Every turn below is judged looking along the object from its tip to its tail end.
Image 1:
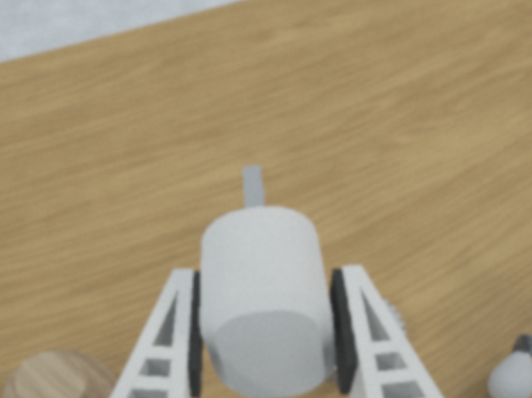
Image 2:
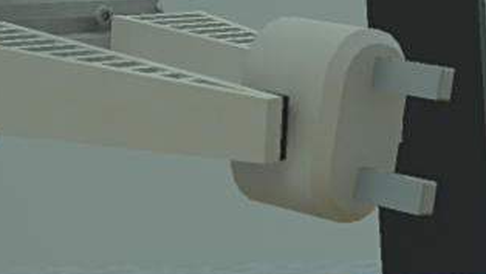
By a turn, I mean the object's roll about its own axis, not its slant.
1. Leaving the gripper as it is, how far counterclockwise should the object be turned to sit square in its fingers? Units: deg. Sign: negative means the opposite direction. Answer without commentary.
9
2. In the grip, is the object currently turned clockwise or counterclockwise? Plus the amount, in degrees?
9° clockwise
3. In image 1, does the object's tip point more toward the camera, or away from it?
away
